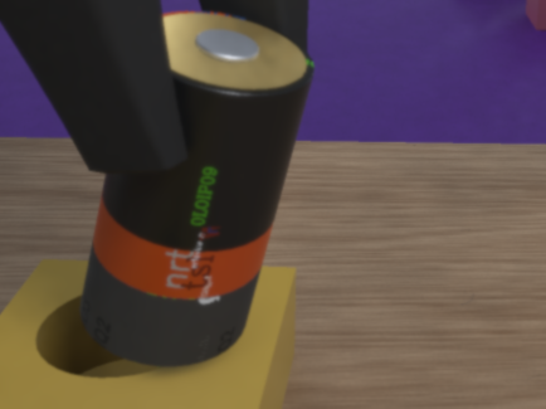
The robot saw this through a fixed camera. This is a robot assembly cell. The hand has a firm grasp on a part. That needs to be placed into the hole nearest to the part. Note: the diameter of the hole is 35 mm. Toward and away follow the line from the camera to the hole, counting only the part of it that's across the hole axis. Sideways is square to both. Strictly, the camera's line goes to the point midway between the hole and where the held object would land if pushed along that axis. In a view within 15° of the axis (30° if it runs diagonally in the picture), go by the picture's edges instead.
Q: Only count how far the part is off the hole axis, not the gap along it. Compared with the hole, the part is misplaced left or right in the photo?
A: Right
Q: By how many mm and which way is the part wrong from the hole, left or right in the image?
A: 7 mm right
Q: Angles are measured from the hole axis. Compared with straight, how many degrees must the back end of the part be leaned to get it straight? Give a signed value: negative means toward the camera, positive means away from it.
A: +9°
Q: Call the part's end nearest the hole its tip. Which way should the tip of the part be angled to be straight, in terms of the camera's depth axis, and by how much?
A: Toward the camera, 9°
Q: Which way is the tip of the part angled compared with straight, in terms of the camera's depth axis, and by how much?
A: Away from the camera, 9°
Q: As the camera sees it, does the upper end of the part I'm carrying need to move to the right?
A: No
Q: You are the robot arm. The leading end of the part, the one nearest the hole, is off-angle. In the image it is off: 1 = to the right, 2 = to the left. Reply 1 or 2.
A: 2
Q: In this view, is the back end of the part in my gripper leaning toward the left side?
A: No
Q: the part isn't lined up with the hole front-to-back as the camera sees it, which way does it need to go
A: back, away from the camera
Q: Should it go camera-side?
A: No.
